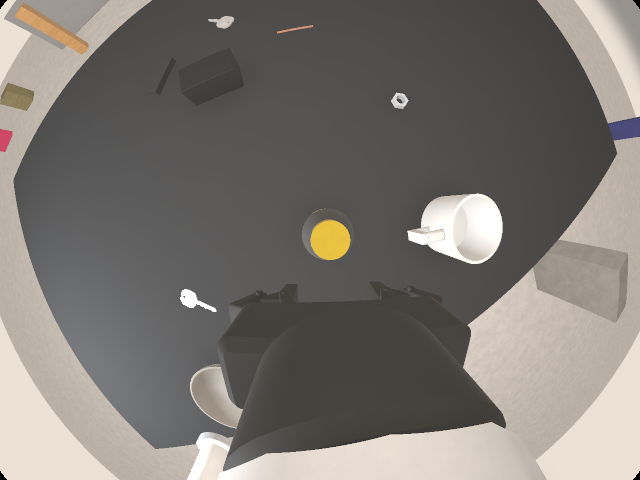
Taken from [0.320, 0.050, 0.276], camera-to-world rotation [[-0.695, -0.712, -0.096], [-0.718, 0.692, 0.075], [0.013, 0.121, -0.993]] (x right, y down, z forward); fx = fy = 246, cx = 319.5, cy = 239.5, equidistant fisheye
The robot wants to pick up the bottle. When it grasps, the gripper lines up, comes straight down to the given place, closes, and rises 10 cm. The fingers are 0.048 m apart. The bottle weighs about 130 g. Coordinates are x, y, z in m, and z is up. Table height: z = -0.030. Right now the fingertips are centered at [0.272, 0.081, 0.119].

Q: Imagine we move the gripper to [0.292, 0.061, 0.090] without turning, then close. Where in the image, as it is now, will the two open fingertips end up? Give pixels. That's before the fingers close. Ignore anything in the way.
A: [301, 246] and [363, 244]

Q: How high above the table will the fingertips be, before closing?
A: 0.120 m

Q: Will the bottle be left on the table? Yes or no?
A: No

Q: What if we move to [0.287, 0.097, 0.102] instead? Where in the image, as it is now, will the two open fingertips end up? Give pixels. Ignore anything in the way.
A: [269, 287] and [334, 286]

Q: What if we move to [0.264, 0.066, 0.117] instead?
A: [321, 286] and [390, 283]

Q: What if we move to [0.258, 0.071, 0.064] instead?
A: [321, 276] and [374, 274]

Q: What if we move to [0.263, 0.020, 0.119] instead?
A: [374, 241] and [438, 240]
